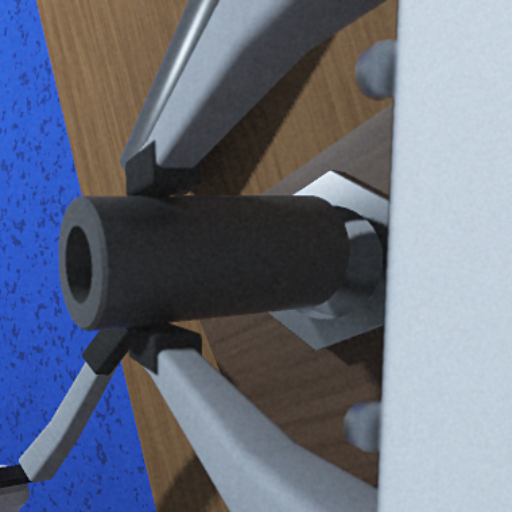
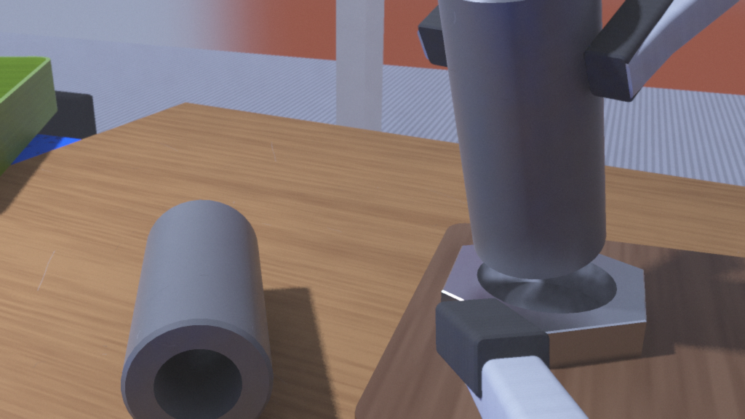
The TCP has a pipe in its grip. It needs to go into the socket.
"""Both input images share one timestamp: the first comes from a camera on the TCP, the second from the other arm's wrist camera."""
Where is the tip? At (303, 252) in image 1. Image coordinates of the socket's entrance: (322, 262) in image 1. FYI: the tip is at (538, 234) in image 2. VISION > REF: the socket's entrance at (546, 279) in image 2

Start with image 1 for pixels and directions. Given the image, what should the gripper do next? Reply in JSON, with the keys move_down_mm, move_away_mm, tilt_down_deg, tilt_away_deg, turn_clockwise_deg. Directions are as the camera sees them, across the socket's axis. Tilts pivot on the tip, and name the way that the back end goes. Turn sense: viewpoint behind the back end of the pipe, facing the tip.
{"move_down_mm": 3.9, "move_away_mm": -0.2, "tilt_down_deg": -1, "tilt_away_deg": -19, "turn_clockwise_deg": 0}
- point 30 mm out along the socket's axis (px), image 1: (277, 265)
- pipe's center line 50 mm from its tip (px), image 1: (176, 259)
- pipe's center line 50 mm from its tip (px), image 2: (525, 84)
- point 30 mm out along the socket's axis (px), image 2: (556, 183)
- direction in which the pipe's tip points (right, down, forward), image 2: [0.18, 0.79, 0.59]
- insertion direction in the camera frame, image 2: [-0.02, 0.93, 0.37]
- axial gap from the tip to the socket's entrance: 13 mm
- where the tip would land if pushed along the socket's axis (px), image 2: (534, 275)
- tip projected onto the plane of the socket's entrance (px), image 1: (321, 252)
